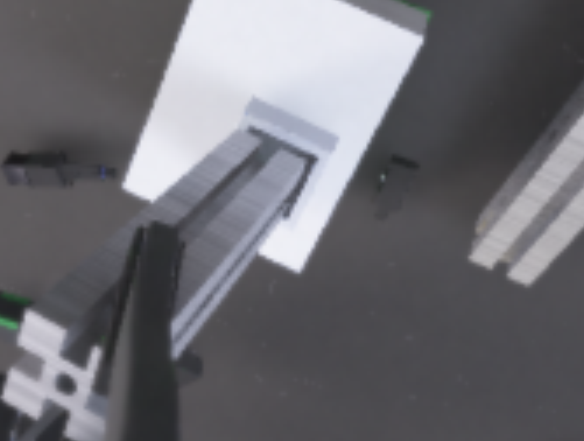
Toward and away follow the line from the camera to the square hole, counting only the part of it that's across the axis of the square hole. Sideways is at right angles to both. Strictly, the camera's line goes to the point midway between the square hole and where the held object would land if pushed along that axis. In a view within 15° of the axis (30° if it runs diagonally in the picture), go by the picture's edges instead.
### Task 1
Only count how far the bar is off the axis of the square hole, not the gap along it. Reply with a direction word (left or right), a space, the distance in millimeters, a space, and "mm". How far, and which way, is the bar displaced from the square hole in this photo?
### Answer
left 1.9 mm
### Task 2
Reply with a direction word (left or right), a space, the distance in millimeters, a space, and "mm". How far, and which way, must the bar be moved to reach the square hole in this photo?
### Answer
right 1.9 mm
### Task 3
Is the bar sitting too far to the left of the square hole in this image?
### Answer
Yes
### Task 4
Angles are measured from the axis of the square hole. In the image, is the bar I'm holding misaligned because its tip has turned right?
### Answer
Yes
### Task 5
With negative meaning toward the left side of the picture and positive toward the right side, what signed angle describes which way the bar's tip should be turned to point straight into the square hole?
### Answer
-6.2°
